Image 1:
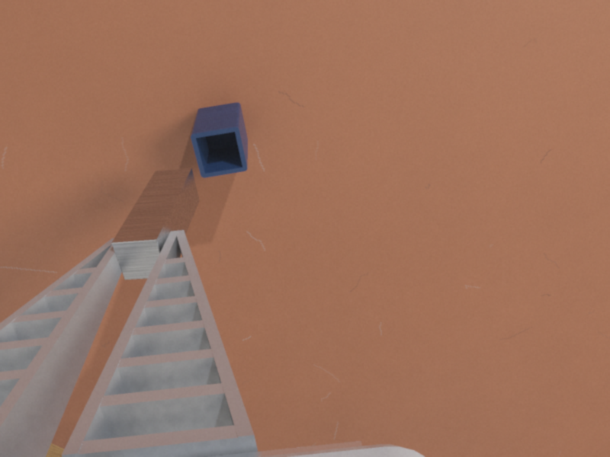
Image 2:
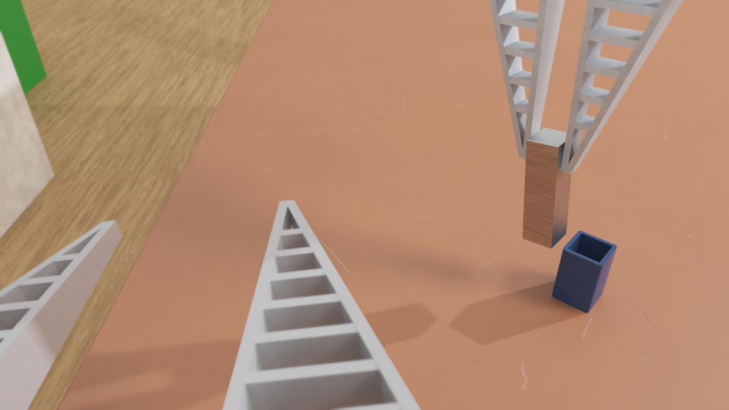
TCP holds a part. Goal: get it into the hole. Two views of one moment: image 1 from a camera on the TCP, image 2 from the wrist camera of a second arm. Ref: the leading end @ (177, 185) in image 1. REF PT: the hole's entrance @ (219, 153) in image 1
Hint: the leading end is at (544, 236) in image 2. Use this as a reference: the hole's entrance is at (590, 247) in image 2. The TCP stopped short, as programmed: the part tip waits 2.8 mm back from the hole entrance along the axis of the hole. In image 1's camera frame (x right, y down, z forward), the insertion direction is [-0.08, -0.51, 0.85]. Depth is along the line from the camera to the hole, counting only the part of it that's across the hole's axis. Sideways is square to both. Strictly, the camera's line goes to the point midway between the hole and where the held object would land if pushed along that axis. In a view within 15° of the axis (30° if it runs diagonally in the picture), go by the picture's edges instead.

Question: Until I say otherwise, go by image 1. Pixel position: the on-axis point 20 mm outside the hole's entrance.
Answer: (216, 174)

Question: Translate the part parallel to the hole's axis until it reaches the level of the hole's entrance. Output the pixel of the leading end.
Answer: (178, 182)

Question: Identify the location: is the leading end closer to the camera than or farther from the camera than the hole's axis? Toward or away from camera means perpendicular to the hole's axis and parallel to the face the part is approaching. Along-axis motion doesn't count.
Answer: farther

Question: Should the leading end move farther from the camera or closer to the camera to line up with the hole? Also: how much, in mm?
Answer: closer, 16.6 mm

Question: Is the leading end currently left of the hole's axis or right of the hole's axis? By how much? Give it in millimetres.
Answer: left, 13.5 mm

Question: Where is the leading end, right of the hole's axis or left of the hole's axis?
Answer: left

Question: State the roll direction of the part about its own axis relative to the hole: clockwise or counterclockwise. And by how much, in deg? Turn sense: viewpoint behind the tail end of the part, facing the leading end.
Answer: clockwise, 1.7°

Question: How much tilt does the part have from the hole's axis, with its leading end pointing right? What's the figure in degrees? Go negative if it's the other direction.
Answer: 6.4

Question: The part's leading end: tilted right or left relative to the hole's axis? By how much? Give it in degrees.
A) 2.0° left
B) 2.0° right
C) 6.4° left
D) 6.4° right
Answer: D

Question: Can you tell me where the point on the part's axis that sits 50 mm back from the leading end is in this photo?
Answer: (141, 257)

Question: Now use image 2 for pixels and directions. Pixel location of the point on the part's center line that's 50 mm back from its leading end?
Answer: (550, 141)

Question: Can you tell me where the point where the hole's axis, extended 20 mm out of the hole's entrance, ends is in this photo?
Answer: (599, 213)

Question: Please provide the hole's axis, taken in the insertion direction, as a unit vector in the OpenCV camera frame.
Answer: [0.01, 0.82, 0.58]

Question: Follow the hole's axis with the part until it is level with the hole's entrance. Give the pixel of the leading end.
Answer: (543, 241)

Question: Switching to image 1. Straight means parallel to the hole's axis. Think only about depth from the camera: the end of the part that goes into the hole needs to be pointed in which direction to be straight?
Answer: Away from the camera

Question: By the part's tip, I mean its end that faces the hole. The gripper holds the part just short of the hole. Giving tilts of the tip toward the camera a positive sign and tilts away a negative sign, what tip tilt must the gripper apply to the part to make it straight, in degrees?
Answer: -3.0°

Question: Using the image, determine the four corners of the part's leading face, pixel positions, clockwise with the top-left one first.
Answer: (155, 170), (191, 167), (199, 200), (164, 203)

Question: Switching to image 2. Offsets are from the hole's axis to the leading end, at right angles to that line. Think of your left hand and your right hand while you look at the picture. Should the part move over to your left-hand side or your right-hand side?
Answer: It should move over to the right-hand side.

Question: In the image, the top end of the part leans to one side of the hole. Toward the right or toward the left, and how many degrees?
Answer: Toward the left, 6.8°

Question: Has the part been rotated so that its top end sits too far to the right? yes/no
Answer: no
